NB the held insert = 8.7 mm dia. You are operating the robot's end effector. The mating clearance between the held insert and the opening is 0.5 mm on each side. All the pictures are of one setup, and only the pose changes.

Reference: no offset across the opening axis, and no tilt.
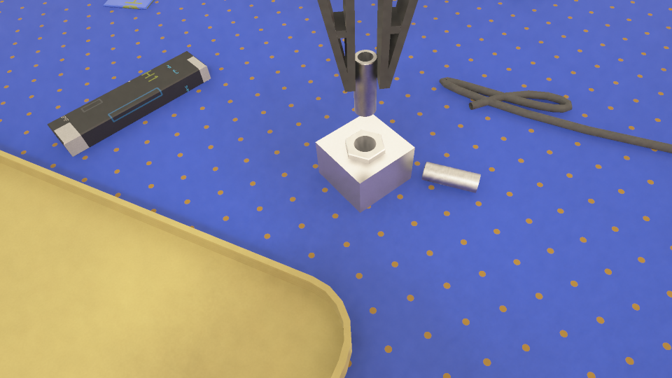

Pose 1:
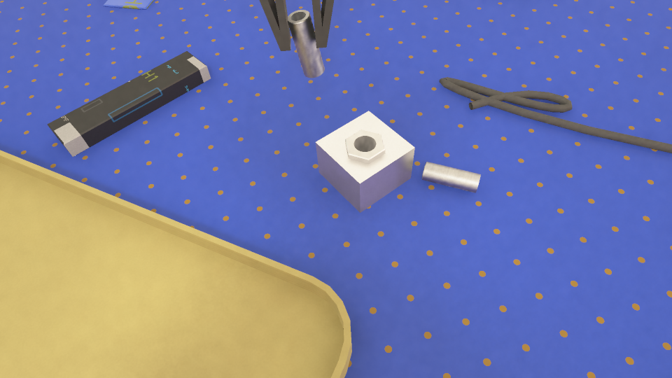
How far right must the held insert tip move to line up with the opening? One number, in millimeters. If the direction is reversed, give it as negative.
19.6
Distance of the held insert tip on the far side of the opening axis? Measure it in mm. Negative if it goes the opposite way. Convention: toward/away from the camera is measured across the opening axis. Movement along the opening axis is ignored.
15.6
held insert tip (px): (314, 70)
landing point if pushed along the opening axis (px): (319, 121)
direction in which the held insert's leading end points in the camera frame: [0.20, 0.60, 0.78]

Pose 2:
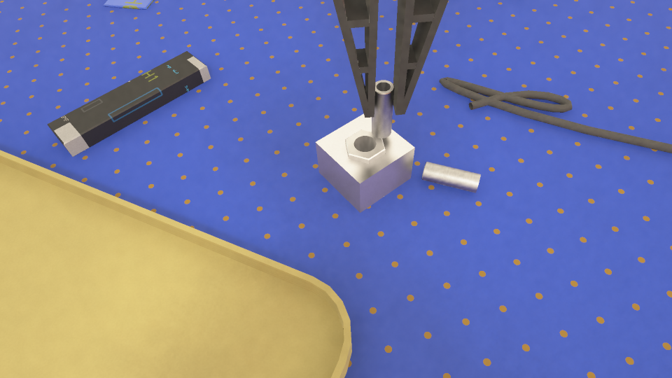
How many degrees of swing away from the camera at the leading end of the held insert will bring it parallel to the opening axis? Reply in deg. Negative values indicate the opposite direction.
0
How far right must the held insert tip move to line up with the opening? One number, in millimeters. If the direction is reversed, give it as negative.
-7.0
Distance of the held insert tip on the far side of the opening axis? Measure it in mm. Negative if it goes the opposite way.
7.0
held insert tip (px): (381, 131)
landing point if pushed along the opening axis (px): (381, 132)
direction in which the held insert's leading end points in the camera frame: [0.05, 0.61, 0.79]

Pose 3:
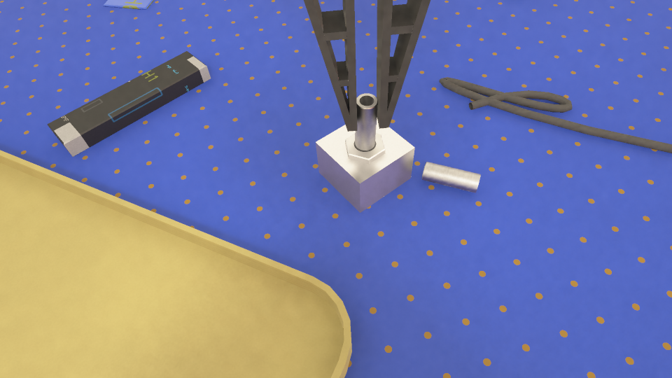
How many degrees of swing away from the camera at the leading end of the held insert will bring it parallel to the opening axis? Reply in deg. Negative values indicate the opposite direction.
-3
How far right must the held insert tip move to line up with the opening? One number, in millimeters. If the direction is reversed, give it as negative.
0.0
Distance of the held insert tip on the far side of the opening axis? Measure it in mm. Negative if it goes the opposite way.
-0.1
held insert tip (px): (365, 142)
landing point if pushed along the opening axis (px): (365, 143)
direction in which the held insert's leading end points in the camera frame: [0.02, 0.57, 0.82]

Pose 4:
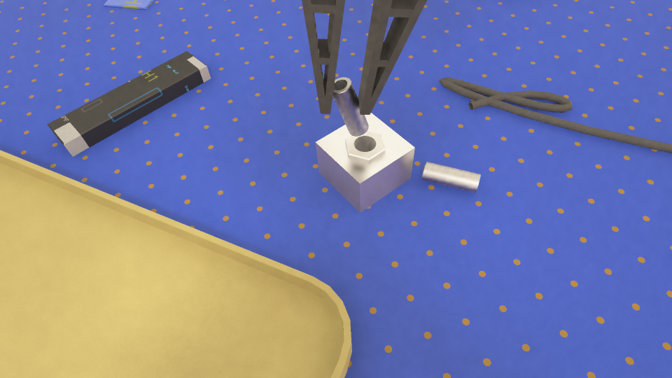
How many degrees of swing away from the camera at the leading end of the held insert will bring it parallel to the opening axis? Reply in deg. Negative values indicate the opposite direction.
-3
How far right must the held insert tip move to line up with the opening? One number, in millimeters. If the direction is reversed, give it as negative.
2.6
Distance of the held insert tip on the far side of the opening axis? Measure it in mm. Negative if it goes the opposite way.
0.3
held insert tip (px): (358, 128)
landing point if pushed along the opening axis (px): (358, 143)
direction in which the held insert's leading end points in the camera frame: [0.32, 0.55, 0.77]

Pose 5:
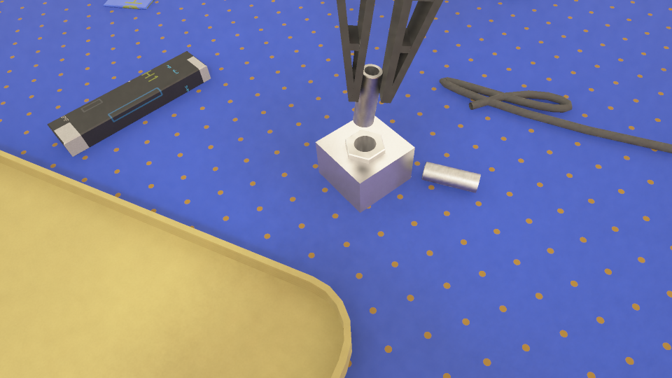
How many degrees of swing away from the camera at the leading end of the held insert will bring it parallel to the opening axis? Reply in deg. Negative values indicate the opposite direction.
1
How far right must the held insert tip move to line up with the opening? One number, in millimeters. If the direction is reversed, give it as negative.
0.8
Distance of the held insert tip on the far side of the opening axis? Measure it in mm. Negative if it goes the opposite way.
2.2
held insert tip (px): (363, 120)
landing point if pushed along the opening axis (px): (363, 140)
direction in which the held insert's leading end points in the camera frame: [-0.08, 0.62, 0.78]

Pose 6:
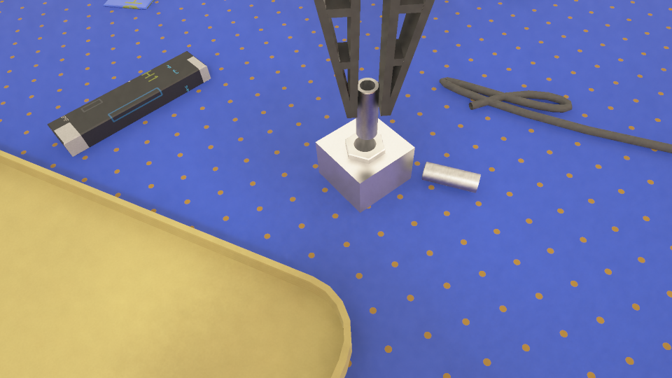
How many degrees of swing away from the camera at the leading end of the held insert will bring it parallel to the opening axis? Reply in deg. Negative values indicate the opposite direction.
-3
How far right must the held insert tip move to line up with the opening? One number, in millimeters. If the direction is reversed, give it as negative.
-0.7
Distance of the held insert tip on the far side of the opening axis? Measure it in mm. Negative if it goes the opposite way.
-4.1
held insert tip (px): (366, 131)
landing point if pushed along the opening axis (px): (366, 150)
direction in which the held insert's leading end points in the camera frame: [0.04, 0.58, 0.82]

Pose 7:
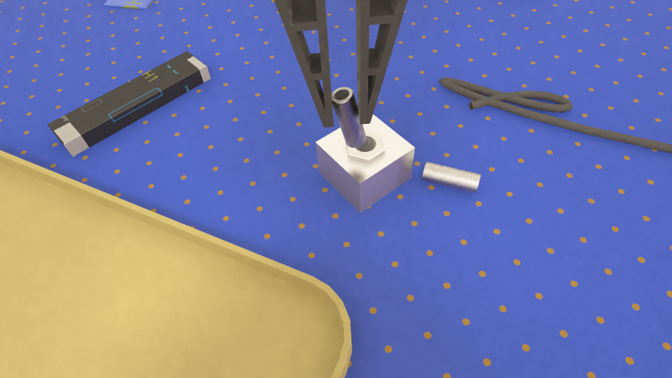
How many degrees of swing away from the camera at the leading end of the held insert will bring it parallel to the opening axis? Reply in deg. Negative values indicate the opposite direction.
-1
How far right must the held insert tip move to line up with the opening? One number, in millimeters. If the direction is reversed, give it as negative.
3.7
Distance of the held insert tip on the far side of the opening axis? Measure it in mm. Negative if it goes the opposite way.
-6.3
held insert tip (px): (356, 139)
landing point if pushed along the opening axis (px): (356, 154)
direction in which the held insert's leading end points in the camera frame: [0.25, 0.58, 0.78]
